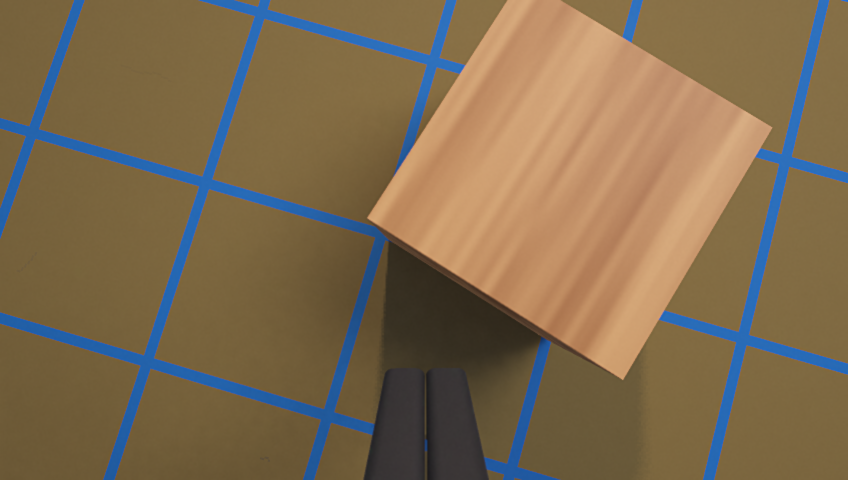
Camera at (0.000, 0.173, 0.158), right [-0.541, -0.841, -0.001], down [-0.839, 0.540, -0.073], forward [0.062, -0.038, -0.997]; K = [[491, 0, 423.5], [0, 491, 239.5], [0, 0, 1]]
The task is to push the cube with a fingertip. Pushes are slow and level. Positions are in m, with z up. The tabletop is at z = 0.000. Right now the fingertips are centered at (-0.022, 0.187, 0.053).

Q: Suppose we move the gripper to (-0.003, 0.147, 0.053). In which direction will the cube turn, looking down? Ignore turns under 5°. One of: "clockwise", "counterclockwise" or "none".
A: none
